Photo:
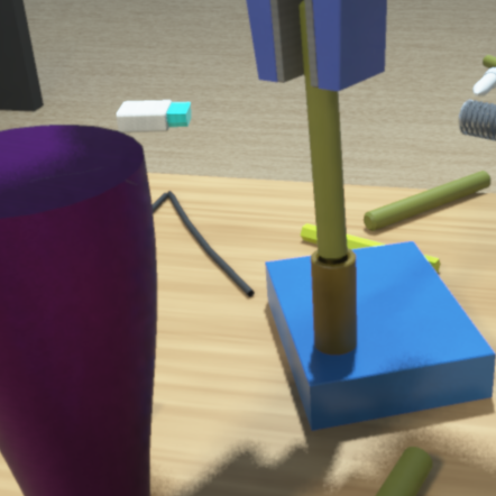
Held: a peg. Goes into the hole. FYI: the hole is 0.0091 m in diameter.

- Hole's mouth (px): (333, 256)
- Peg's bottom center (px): (333, 255)
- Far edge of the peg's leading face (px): (332, 250)
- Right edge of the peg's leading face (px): (343, 254)
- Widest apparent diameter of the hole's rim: 30 px
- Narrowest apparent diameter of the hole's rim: 15 px
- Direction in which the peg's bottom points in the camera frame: [0.06, 0.90, 0.43]
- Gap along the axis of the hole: 0.3 mm
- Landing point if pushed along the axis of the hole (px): (333, 256)
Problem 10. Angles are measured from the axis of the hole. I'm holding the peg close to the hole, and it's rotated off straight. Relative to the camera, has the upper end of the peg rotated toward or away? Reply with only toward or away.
away
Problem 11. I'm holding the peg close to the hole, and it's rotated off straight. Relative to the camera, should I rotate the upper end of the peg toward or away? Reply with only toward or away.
toward
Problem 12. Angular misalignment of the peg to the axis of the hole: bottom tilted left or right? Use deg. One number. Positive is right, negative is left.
+2.1
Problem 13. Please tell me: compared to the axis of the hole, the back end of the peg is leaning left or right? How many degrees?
Left, 2.1°
